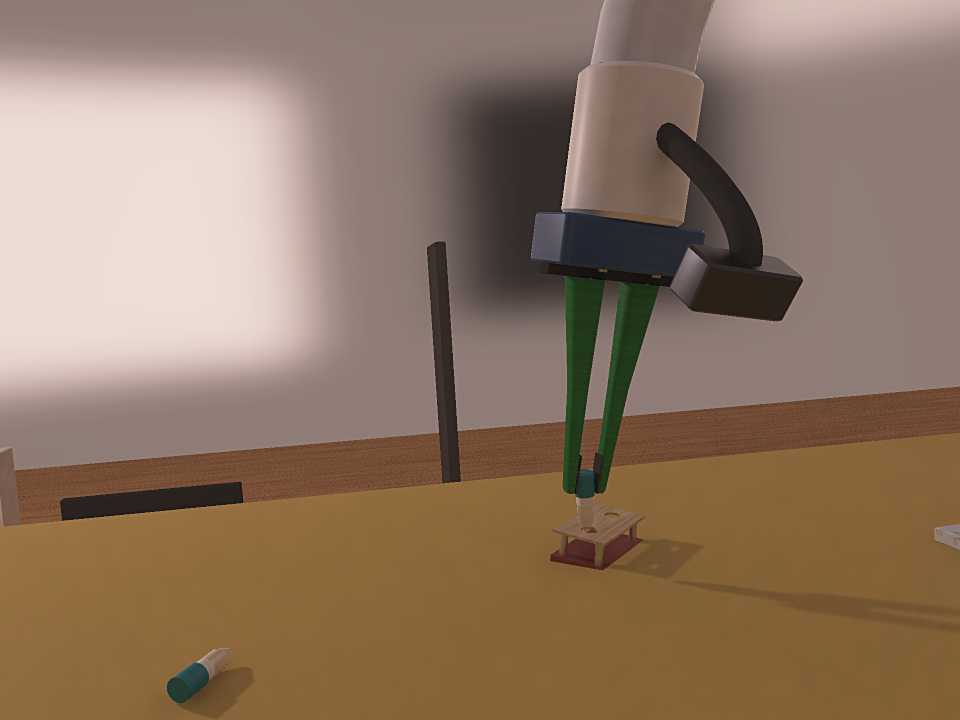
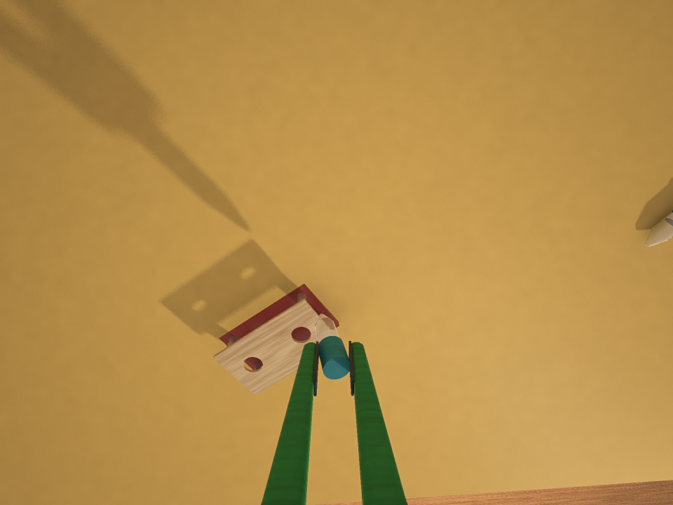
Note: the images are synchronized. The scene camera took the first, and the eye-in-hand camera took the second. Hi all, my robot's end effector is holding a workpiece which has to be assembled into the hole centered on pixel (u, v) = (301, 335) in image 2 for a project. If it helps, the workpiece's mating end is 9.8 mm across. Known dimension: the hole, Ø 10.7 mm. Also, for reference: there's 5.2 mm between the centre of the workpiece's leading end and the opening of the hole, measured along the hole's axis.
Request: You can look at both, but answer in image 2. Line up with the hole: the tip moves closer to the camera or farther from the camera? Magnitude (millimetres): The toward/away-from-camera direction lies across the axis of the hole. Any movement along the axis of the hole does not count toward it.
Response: farther, 15.2 mm
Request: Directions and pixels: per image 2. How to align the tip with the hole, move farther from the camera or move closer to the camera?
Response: farther
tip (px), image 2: (321, 315)
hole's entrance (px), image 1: (589, 529)
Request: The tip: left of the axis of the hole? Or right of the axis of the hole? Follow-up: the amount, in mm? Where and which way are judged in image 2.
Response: right, 10.9 mm
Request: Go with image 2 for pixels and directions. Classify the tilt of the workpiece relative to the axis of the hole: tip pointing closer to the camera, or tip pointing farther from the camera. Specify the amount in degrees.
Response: closer, 1°
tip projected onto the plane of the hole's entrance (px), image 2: (320, 310)
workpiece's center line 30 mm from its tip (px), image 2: (333, 355)
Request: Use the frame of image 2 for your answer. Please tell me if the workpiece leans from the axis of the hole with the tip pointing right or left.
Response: left
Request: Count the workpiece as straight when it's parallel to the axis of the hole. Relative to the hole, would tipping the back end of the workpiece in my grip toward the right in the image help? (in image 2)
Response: No
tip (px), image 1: (586, 532)
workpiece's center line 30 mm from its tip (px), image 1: (584, 485)
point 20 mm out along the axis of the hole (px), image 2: (301, 360)
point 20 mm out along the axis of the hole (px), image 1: (591, 498)
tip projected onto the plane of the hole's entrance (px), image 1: (586, 541)
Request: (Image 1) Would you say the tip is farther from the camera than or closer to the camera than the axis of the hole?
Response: closer
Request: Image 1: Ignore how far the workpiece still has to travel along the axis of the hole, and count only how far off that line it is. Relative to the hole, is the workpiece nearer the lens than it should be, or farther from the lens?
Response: Nearer
